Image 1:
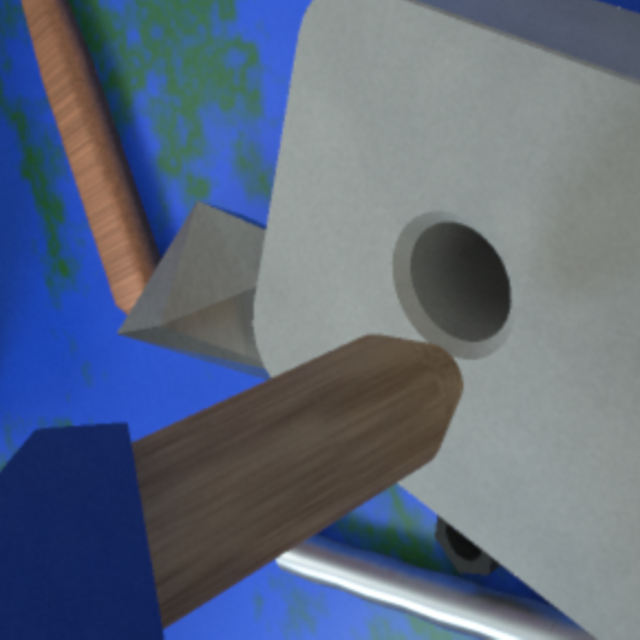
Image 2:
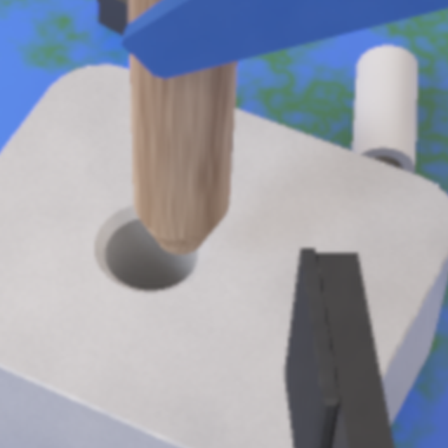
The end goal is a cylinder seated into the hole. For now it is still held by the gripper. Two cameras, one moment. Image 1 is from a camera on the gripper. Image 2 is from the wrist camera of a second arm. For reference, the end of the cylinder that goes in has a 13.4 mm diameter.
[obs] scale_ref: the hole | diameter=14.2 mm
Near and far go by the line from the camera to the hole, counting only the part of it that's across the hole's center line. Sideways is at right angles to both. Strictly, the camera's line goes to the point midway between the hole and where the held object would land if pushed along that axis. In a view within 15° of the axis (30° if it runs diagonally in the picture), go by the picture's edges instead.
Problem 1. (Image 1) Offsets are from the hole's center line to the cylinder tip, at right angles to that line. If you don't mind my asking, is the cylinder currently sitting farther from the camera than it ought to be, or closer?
closer
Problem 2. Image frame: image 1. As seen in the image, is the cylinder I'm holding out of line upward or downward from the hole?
downward
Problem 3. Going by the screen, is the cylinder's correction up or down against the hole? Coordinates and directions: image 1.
The correction is up on the screen.
